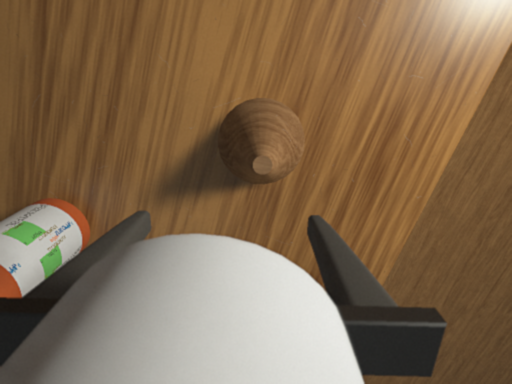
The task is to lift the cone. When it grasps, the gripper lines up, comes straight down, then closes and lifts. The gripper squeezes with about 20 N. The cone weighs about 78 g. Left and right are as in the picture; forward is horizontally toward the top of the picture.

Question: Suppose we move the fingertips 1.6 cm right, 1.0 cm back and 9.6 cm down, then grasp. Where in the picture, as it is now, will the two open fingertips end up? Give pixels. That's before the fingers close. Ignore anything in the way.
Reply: (217, 175) and (308, 177)

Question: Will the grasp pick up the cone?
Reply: No.
